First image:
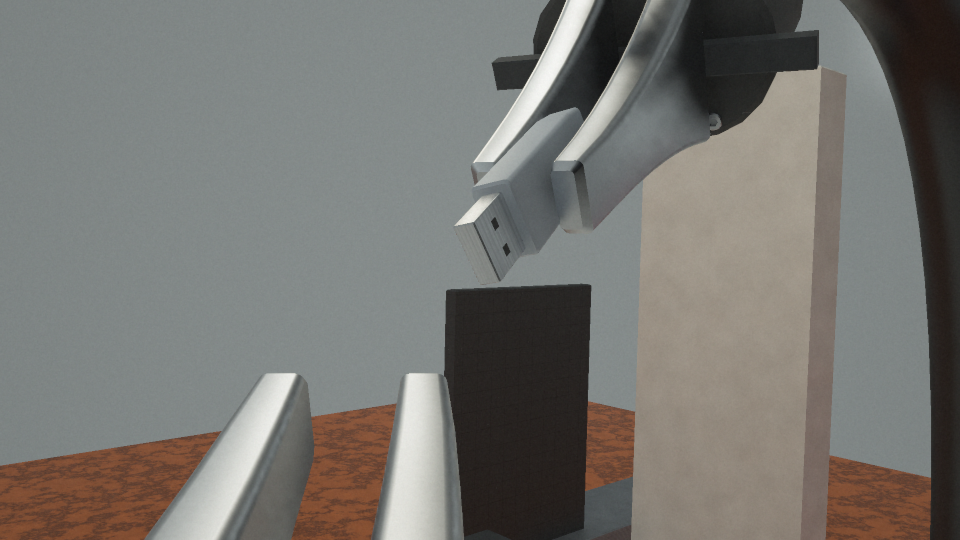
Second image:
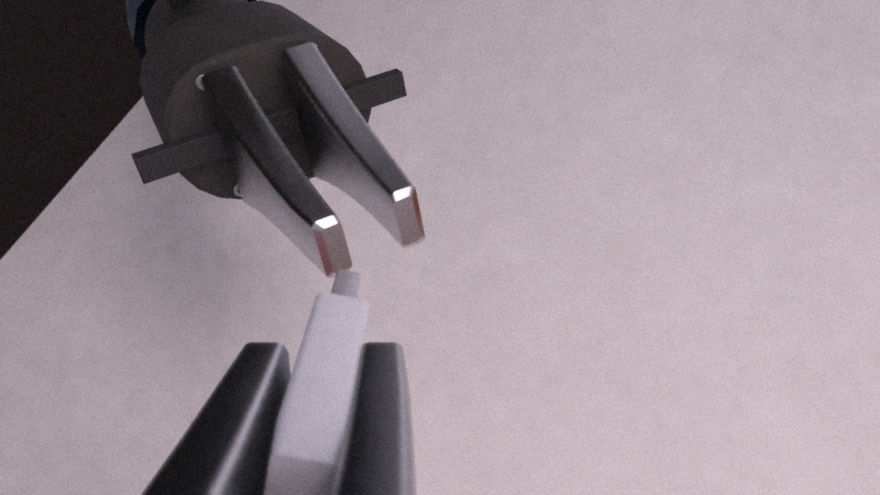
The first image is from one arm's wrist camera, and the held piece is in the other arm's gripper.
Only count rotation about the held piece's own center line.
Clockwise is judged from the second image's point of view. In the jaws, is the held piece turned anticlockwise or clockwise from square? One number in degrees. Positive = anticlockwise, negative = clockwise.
-12
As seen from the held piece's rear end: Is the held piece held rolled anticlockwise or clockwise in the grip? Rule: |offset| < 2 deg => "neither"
Clockwise
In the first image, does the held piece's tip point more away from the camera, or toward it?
Toward
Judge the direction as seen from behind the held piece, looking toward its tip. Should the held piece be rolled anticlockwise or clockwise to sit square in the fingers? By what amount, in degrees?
Anticlockwise, 12 deg
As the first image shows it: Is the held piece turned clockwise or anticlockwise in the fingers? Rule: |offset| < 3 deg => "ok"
Anticlockwise
